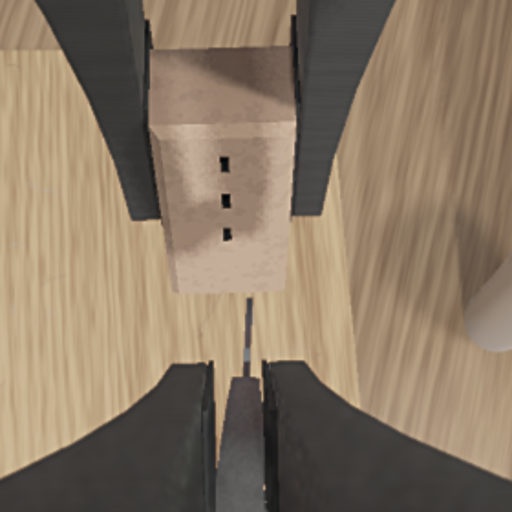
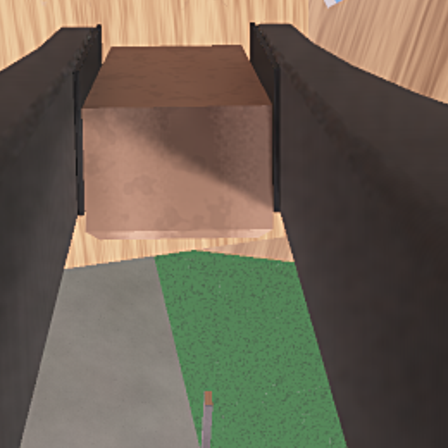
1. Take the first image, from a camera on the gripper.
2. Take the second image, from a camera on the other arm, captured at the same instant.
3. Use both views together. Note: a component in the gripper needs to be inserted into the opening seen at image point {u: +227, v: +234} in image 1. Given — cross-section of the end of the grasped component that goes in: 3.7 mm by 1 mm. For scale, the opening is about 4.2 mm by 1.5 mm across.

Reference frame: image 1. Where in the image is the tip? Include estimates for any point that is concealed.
(250, 303)

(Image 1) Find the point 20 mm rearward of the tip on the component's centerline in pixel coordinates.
(243, 433)

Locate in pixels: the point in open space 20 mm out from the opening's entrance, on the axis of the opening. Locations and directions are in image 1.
(229, 339)

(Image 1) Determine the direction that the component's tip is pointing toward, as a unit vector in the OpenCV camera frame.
[0.06, -0.90, 0.42]

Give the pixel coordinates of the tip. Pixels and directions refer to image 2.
(208, 397)

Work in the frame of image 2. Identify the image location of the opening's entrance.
(179, 177)

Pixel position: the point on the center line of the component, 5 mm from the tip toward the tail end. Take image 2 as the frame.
(206, 434)

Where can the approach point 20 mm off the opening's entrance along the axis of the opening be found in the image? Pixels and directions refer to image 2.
(181, 309)

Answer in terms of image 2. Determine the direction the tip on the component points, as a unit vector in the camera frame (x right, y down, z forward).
[0.05, -0.99, -0.12]

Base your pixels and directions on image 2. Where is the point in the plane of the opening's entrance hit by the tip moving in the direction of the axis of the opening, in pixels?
(206, 218)

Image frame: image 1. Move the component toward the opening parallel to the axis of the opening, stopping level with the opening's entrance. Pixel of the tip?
(246, 167)

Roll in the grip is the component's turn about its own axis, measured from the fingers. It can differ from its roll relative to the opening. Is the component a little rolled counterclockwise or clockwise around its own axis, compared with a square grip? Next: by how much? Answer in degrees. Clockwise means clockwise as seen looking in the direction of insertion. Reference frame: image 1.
Can't tell exactly from this view: somewhere between 21° clockwise and 13° counterclockwise. A closer look or another angle would help.

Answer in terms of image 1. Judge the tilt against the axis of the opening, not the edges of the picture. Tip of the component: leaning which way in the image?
Right

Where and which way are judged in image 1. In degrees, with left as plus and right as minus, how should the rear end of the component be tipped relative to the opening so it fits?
-4°

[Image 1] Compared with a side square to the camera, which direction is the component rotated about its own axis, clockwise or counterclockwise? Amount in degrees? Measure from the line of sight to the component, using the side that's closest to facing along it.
Unclear from this view: probably between 18° clockwise and 16° counterclockwise. A closer look or another angle would help.

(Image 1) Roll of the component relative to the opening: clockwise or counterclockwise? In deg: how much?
Hard to tell from this view: probably between 23° clockwise and 11° counterclockwise. A closer look or another angle would help.

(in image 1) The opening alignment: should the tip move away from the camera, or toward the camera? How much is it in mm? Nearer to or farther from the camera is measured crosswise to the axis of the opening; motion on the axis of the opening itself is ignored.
18.5 mm away

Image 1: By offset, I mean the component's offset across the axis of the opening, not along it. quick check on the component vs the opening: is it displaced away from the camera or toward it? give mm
toward the camera, 18.5 mm

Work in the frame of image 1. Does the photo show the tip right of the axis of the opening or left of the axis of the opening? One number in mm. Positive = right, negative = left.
+3.3

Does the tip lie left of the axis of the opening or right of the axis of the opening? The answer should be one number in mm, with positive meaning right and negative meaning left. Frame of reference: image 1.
+3.3
